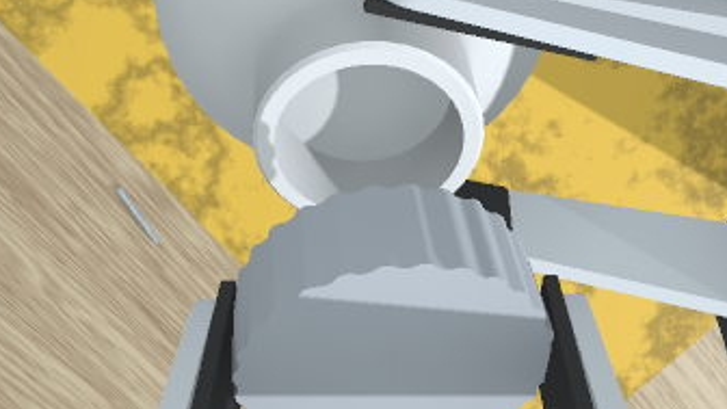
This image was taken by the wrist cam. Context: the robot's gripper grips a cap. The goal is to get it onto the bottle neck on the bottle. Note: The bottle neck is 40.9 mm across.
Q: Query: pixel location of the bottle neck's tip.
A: (369, 146)
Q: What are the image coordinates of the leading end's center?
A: (384, 298)
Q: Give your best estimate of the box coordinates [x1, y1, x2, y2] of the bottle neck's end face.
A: [257, 49, 480, 225]
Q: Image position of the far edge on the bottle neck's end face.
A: (376, 224)
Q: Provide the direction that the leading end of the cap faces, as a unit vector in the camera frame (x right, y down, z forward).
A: [-0.12, -0.72, 0.68]
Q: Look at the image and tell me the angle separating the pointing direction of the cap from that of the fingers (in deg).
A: 9 deg
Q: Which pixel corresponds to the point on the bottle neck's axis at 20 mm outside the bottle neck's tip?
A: (376, 226)
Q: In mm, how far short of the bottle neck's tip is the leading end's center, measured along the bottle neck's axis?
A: 29.6 mm
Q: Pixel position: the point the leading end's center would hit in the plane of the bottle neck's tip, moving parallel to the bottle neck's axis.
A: (372, 173)
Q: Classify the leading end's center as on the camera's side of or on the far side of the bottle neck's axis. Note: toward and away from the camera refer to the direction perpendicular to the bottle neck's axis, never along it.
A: Far side
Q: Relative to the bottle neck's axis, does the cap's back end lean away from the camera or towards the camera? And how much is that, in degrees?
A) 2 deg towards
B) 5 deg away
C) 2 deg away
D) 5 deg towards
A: A
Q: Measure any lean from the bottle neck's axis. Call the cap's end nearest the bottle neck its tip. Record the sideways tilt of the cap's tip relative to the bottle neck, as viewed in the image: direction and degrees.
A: Left, 3°
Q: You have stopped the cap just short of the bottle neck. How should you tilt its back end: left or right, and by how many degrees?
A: Left, 3°
